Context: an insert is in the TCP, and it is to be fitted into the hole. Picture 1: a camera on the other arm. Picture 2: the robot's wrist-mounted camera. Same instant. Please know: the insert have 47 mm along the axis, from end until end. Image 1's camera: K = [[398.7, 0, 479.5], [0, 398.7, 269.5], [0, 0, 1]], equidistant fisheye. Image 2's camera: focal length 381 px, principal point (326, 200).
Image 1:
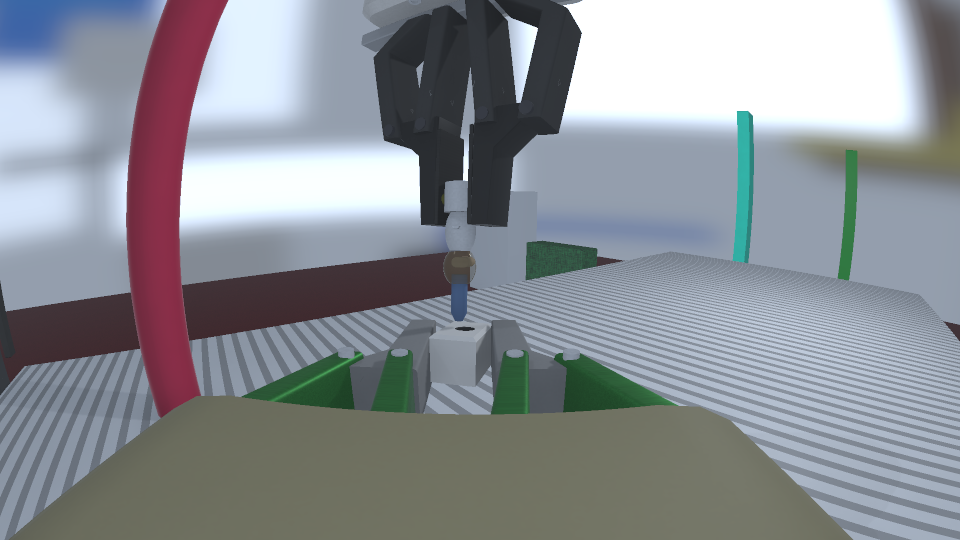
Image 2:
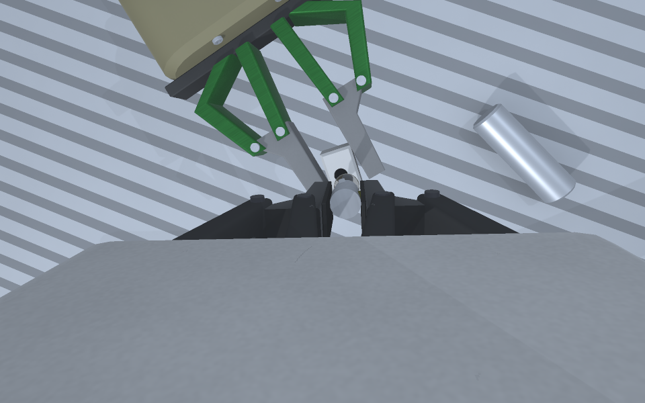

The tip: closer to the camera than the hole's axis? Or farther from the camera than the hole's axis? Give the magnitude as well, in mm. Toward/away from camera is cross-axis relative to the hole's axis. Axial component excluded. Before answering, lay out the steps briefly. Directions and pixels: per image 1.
Tip at (458, 320), hole at (465, 328)
Gap along the axis ≈ 2.3 mm
Pushed straight in, it lands at (458, 327)
Its miss has a component of 1.5 px farther from the camera
Scale that way ≈ 0.59 px/mm
Offset = 1.5 / 0.59 = 2.5 mm
Answer: Farther, 2.5 mm
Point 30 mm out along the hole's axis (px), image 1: (466, 240)
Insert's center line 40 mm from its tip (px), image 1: (461, 204)
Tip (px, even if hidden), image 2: (347, 177)
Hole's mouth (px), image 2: (341, 175)
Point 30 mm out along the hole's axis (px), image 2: (338, 189)
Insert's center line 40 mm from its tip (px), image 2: (345, 198)
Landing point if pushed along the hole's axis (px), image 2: (347, 177)
